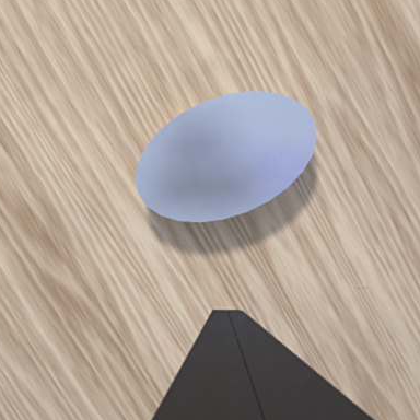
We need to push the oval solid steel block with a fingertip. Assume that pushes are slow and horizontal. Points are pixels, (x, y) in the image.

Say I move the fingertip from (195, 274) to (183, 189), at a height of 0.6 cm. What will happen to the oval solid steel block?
It slides, and turns clockwise by about 15° (seen from above).
